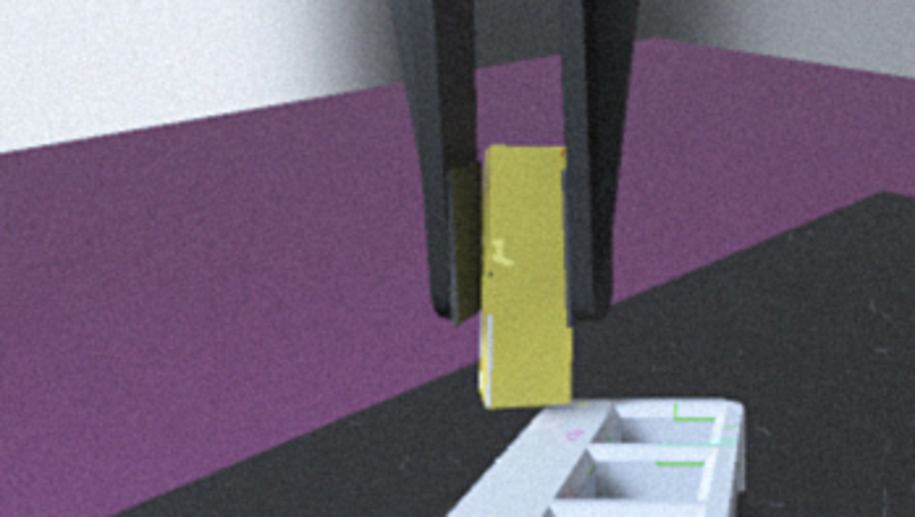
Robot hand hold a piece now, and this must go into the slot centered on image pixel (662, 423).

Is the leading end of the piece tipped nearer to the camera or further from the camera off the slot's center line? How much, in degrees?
Nearer, 3°

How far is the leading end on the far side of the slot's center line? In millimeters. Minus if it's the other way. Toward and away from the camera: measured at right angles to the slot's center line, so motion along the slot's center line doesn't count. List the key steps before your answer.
Leading end at (523, 396), slot at (662, 423)
Gap along the axis ≈ 1.9 mm
Pushed straight in, it lands at (523, 405)
Its miss has a component of 23.5 px further from the camera
Scale that way ≈ 1.19 px/mm
Offset = 23.5 / 1.19 = 19.7 mm
Final answer: 19.7

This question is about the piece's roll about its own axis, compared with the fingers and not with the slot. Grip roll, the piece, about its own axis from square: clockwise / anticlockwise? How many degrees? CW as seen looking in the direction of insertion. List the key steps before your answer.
Across its leading end, its midline runs from (483, 398) to (563, 394)
Square in the fingers, that would run from (486, 395) to (561, 397)
So it's rolled about 25° anticlockwise
Final answer: Anticlockwise, 25°

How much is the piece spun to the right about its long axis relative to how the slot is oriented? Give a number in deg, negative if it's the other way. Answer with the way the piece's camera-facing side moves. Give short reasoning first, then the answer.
Across its leading end, its midline runs from (483, 398) to (563, 394)
Matched to the slot, that would run from (484, 396) to (562, 396)
So it's rolled about 19° to the right
Final answer: 19
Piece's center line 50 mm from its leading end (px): (527, 158)
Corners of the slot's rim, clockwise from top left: (621, 407), (716, 407), (708, 440), (601, 440)
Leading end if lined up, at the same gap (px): (662, 413)
